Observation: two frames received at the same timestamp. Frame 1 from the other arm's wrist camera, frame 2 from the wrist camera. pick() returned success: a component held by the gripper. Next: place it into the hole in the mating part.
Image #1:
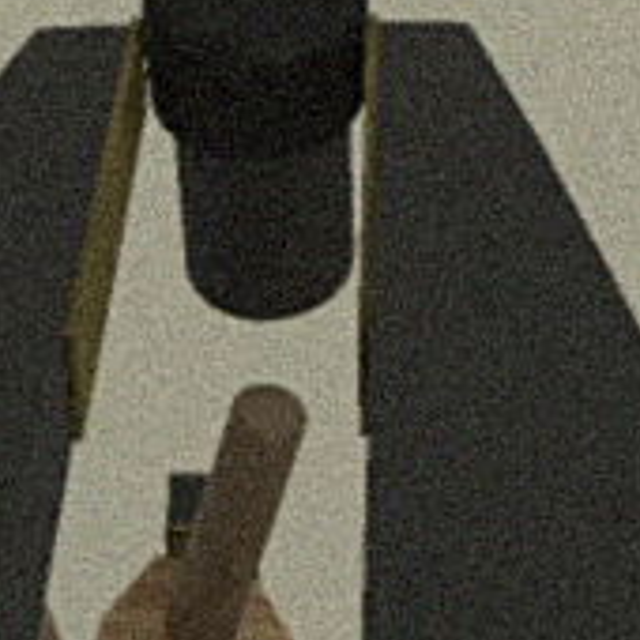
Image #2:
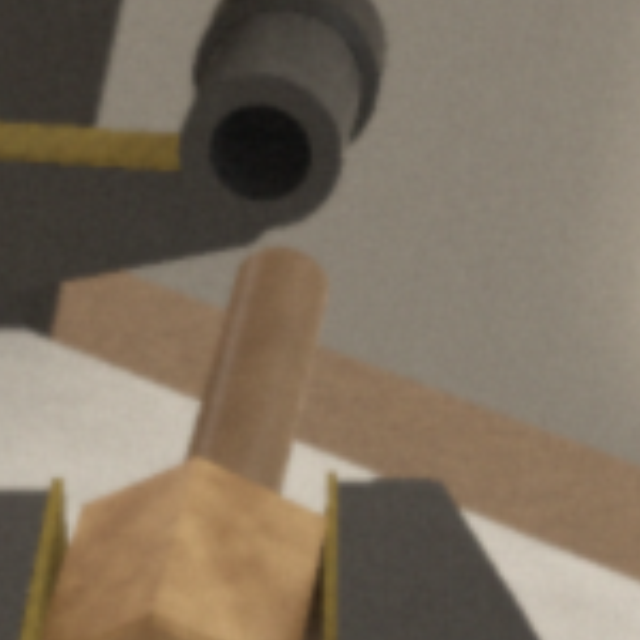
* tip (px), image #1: (271, 409)
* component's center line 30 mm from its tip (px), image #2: (208, 570)

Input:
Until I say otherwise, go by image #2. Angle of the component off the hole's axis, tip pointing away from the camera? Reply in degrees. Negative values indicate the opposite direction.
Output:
-16

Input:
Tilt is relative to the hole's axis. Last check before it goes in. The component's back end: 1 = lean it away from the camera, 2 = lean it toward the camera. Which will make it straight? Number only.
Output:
2
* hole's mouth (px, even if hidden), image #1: (270, 256)
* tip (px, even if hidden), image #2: (284, 279)
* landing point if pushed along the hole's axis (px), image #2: (316, 165)
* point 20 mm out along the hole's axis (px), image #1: (280, 421)

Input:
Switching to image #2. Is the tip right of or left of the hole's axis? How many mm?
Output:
right, 5 mm

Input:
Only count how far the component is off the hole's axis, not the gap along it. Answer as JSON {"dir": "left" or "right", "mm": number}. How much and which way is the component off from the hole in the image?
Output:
{"dir": "right", "mm": 5}
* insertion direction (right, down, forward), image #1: [0.02, -0.82, -0.57]
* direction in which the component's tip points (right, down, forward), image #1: [0.28, -0.83, -0.48]
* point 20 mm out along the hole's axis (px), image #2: (227, 245)
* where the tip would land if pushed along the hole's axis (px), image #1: (259, 213)
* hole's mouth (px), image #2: (260, 153)
